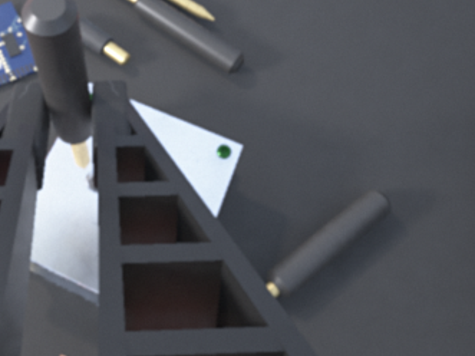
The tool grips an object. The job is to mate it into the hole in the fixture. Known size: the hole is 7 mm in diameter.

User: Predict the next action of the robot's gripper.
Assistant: Swing the object's rear end 2 degrees to the right, pivoting on its tip. Shift the object 0.40 cm to the right and 0.40 cm away from the viewer. Then slide it straight in.
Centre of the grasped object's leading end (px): (84, 168)
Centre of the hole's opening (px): (98, 180)
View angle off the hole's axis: 20 degrees
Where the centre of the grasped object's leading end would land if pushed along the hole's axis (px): (87, 193)
